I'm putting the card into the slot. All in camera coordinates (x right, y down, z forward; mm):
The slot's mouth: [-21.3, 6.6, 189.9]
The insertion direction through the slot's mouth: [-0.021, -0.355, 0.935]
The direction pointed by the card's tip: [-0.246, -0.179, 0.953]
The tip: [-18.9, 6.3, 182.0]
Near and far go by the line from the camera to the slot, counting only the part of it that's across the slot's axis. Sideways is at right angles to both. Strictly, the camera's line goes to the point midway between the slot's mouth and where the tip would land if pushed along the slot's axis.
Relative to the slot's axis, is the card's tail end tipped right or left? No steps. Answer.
Right
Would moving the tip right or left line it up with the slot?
Left
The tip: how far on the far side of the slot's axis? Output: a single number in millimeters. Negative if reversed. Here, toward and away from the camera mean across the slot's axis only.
-4
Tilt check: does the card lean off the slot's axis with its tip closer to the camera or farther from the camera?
Farther
